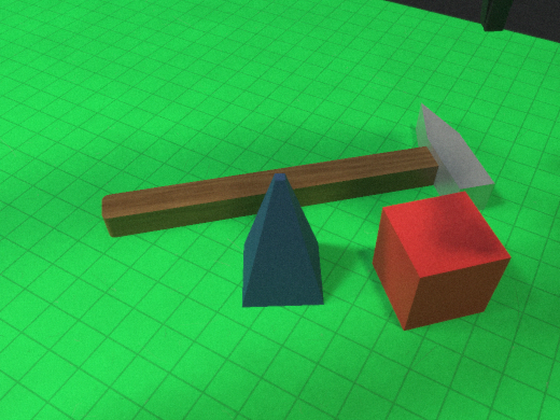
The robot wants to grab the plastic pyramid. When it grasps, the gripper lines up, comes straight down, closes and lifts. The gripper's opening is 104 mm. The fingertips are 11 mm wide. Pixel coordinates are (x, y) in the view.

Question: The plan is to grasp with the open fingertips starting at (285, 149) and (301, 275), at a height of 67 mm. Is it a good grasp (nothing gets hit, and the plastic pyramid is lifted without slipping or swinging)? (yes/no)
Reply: yes
